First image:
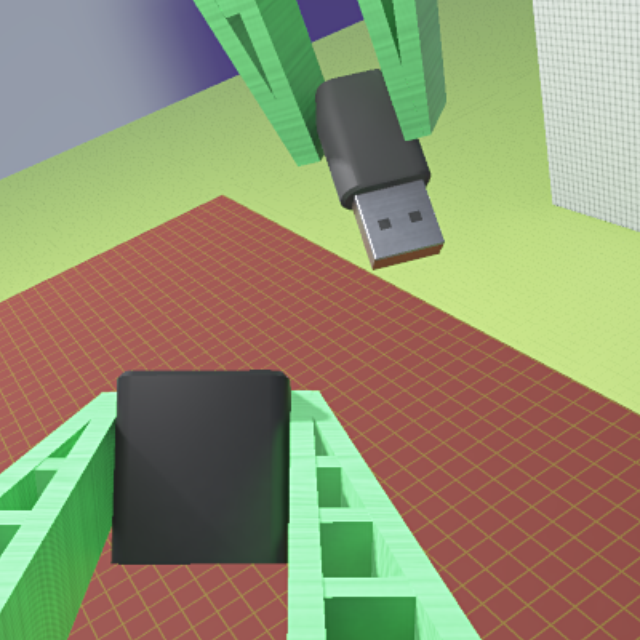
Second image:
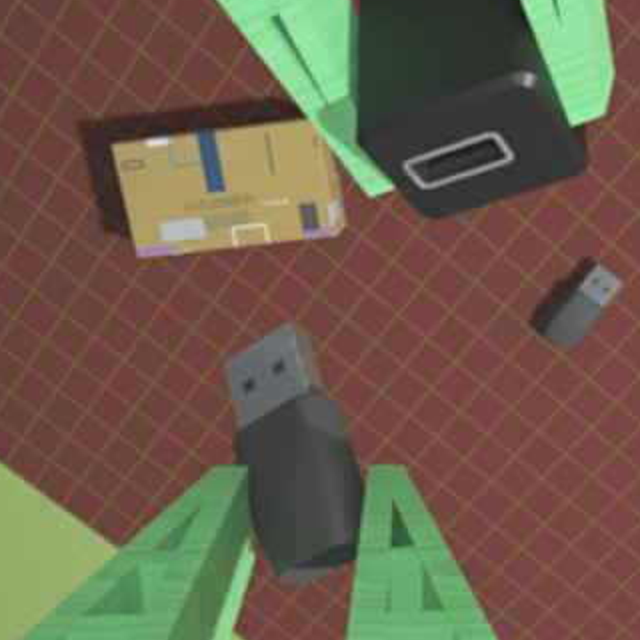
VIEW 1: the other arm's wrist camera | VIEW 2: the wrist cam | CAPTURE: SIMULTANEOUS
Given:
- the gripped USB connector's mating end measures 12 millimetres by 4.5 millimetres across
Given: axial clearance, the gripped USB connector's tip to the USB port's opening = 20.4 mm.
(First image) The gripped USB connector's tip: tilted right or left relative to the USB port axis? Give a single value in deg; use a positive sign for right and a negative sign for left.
15.8

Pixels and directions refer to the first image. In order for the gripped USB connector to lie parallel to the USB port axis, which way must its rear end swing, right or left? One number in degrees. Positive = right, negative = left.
15.8

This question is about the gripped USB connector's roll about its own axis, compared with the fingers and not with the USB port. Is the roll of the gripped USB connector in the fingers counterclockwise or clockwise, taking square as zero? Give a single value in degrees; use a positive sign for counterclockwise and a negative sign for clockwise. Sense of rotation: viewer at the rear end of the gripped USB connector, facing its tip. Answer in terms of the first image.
31.9

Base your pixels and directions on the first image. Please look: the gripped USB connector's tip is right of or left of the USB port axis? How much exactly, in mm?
right, 30.2 mm

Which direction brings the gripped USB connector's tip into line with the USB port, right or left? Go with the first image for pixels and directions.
left

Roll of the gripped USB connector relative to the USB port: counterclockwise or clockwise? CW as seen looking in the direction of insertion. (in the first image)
counterclockwise

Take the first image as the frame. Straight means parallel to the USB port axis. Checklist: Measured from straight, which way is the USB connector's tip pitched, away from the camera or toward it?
The tip is pitched 5.0° toward the camera.

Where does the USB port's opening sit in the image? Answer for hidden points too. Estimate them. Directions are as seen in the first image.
(223, 380)

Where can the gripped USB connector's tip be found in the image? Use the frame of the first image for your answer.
(408, 257)

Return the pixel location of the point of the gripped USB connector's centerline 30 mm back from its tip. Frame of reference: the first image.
(356, 101)

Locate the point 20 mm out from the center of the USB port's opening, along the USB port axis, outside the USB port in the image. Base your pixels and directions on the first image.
(224, 260)

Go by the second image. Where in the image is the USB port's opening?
(457, 161)

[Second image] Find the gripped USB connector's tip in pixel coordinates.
(264, 346)

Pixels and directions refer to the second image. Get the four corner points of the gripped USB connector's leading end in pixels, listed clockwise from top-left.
(222, 362), (288, 320), (308, 331), (243, 372)

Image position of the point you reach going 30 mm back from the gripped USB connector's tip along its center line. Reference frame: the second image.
(318, 541)

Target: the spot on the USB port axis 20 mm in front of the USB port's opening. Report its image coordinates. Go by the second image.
(460, 291)

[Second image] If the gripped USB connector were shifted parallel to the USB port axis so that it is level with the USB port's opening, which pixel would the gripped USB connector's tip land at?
(271, 222)

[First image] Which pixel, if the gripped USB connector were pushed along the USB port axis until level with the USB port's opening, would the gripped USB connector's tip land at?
(411, 379)

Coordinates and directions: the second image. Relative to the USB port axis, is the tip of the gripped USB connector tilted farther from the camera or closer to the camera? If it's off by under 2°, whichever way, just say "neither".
farther

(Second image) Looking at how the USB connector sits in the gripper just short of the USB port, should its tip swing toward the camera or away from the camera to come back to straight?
Its tip should swing 4.2° toward the camera.
